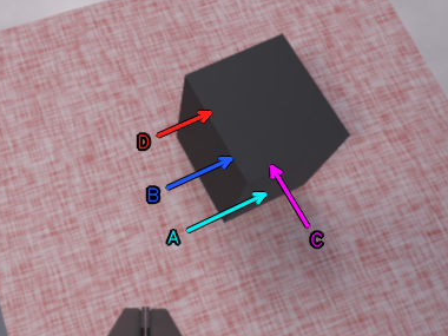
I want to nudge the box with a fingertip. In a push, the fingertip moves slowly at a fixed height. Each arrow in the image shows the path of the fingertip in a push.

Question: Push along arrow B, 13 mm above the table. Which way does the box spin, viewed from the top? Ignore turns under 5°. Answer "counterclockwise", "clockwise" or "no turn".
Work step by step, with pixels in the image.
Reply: The push goes from [167, 187] to [230, 159].
In the image, it goes mostly right.
The center of mass is at [250, 136]. Projected to the push's height, it's at [242, 153].
The push's line passes through the center of mass.
Pushing right, through the center of mass, slides it with almost no turn.
Answer: no turn
